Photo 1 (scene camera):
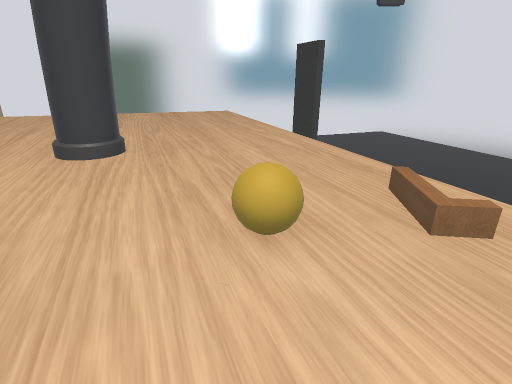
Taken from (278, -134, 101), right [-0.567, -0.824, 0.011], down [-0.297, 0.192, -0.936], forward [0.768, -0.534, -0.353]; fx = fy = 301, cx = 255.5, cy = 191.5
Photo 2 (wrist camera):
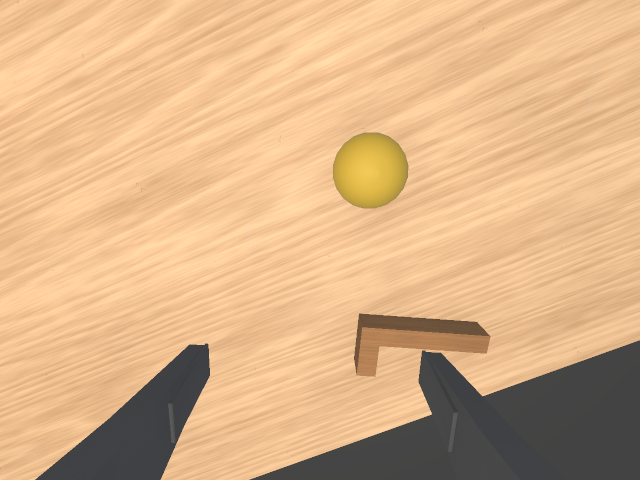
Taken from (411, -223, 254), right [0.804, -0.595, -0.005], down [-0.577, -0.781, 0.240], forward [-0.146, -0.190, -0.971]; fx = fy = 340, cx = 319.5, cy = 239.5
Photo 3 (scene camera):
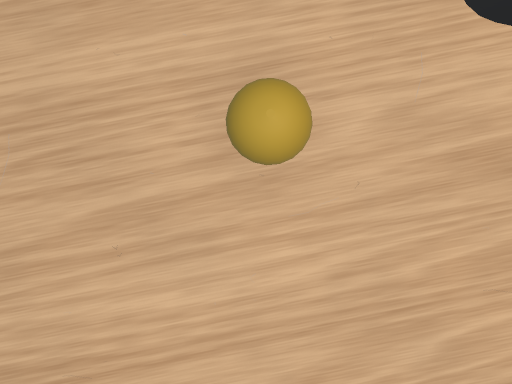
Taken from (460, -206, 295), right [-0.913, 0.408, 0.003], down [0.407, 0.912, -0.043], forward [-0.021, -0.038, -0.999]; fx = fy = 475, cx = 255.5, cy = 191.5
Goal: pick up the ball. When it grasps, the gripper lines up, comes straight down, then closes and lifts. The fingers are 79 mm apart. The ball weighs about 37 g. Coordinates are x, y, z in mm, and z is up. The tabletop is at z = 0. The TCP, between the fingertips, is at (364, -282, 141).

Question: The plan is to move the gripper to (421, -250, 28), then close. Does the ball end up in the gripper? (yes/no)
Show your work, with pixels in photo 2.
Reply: Open fingertips: (297, 179) and (418, 183)
Their height above the table: 28 mm
Way in: clear.
The fingers overlap it by 21 mm from their tips.
Width at the pads: 47 mm
Once gripped, the pads press on it about 10° from head-on.
Weight: about 37 g
Center of mass: (369, 171), 6 mm horizontally from the middle of where it's gripped
The pads can hold that.
Answer: yes

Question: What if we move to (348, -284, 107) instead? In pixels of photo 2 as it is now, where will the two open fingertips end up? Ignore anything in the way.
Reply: (210, 339) and (374, 344)

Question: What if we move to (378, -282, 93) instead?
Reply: (260, 290) and (416, 295)

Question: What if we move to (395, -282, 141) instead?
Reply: (274, 316) and (492, 323)

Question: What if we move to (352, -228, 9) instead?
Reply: (206, 209) and (314, 212)

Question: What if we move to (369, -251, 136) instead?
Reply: (168, 286) and (382, 293)

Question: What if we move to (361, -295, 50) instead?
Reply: (263, 294) and (386, 298)

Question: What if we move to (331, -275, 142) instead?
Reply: (129, 394) and (336, 400)

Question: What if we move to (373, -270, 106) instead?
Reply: (231, 287) and (401, 293)
